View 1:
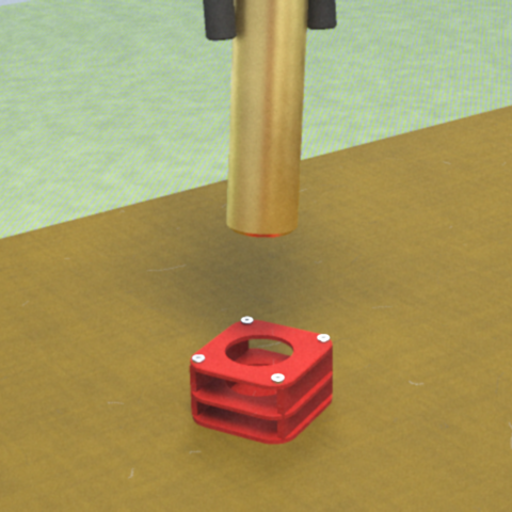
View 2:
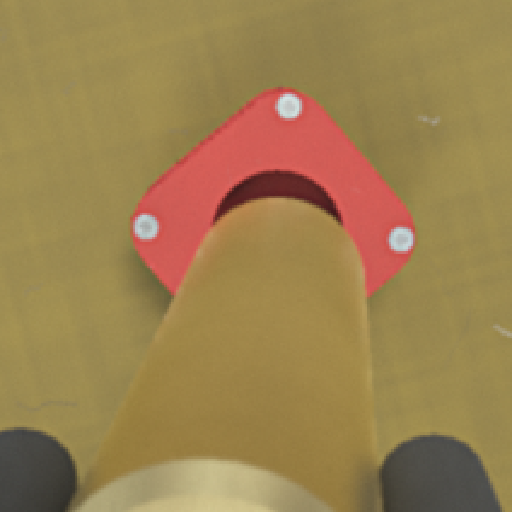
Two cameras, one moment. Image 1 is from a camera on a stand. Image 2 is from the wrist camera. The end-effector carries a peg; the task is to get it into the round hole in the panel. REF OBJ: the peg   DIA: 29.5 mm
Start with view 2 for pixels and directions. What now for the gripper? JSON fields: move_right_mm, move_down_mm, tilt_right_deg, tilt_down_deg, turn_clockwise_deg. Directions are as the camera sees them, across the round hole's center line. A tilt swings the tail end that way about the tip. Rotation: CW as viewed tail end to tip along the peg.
{"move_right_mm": 1.9, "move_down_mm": 1.2, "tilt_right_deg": 5, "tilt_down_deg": -5, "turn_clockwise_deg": 0}
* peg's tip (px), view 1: (261,228)
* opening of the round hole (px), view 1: (259,350)
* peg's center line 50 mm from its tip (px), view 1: (266,109)
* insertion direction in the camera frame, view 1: [0.01, 0.92, 0.40]
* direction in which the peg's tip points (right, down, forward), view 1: [-0.04, 0.95, 0.30]
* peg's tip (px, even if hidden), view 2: (278,279)
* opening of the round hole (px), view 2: (277,236)
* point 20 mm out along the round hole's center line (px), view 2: (281,251)
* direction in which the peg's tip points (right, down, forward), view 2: [0.09, -0.13, 0.99]
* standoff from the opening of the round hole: 56.5 mm
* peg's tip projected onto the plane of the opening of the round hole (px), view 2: (268,231)
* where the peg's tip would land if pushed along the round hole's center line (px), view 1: (264,350)
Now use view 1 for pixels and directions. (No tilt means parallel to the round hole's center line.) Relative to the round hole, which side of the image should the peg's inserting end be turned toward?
Right
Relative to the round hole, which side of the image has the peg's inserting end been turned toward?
Left
